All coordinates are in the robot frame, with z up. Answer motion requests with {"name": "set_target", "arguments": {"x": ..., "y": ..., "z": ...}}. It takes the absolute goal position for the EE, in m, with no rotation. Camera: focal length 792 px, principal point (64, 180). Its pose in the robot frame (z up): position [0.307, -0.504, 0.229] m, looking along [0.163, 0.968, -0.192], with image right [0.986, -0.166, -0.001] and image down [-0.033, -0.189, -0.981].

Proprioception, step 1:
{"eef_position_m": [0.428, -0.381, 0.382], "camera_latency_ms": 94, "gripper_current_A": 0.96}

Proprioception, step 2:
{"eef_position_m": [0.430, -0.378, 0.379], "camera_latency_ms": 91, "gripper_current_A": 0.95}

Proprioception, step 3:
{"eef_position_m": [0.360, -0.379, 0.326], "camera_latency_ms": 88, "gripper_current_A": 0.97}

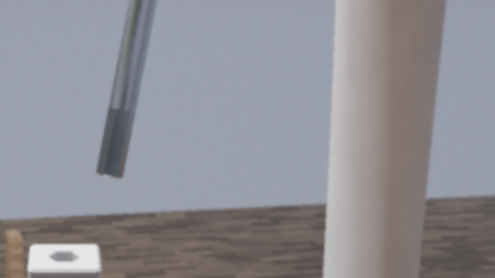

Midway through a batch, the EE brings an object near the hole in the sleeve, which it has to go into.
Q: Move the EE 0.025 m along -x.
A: {"name": "set_target", "arguments": {"x": 0.335, "y": -0.379, "z": 0.326}}
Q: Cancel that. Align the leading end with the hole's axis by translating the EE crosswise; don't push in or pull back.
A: {"name": "set_target", "arguments": {"x": 0.353, "y": -0.379, "z": 0.326}}
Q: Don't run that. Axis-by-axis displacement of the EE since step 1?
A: [-0.068, 0.002, -0.056]
